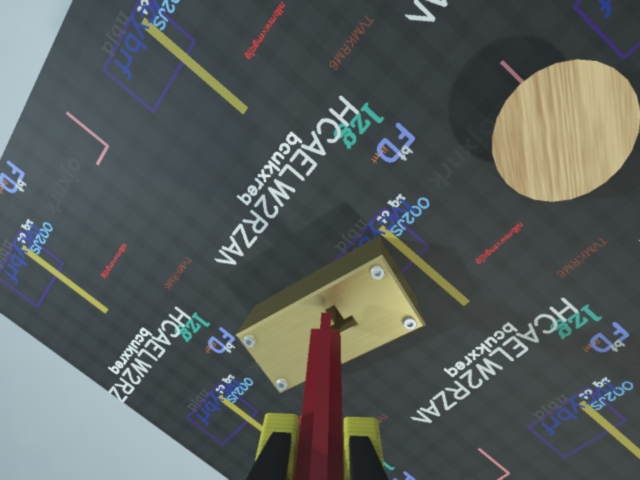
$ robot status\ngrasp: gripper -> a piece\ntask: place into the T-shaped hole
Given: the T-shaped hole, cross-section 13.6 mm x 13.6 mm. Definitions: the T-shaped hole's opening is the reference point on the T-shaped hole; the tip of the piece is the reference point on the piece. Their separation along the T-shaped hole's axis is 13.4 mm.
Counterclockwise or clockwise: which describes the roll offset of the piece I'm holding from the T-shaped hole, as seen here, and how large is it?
Clockwise, 34°.

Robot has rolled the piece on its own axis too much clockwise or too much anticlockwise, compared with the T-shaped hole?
clockwise

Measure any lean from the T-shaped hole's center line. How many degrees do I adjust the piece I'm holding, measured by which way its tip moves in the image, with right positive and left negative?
5°

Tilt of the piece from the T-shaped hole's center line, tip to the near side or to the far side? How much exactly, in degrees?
near side, 7°

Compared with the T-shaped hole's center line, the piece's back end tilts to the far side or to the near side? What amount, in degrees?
far side, 7°

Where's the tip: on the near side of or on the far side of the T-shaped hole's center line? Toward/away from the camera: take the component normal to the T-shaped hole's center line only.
near side

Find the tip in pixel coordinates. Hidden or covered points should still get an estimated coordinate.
(325, 324)

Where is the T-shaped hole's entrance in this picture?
(337, 319)

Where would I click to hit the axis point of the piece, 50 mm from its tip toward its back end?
(320, 437)

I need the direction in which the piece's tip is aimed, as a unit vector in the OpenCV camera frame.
[0.05, -0.40, 0.92]

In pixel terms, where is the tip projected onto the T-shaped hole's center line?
(335, 335)

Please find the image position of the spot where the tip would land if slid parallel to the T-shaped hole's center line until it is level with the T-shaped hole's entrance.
(328, 308)

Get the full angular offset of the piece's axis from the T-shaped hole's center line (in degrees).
8°
